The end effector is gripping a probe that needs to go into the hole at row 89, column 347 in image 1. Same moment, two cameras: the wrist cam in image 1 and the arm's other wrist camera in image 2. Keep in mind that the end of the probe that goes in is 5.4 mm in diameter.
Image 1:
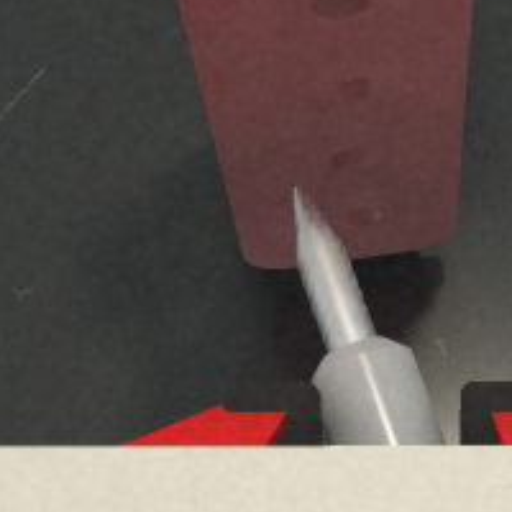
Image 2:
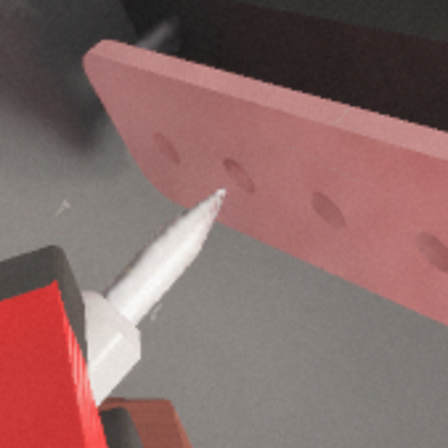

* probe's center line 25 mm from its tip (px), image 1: (373, 403)
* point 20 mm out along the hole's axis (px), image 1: (377, 267)
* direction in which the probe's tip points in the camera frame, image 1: [-0.35, -0.90, 0.26]
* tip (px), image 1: (296, 187)
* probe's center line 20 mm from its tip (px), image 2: (111, 317)
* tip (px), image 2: (225, 189)
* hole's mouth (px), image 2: (327, 210)
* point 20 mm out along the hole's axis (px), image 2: (202, 321)
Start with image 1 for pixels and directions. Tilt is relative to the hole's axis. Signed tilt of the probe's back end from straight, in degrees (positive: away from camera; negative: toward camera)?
+1.5°
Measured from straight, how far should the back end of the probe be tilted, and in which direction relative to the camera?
1.5°, toward the camera
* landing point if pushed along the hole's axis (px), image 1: (287, 128)
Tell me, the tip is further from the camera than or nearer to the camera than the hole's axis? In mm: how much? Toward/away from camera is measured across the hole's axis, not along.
further, 7.0 mm
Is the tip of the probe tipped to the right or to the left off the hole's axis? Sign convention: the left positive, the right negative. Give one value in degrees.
+9.9
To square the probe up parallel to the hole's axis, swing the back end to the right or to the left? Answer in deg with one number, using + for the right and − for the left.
-9.9
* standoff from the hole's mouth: 7.0 mm
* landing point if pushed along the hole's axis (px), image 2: (268, 152)
